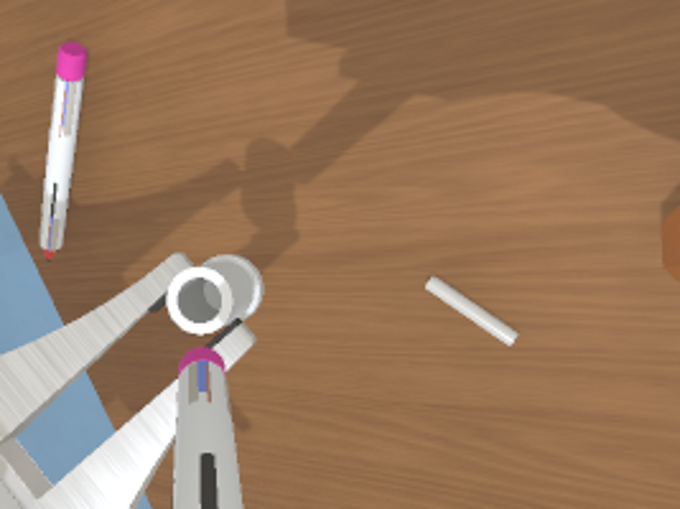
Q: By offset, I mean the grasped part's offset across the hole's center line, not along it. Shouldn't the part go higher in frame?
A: Yes
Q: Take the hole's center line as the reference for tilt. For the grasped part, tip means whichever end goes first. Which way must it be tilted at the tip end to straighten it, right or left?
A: right
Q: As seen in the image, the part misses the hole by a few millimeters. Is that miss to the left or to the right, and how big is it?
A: To the right, 6.0 mm
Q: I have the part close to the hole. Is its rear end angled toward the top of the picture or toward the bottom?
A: Bottom
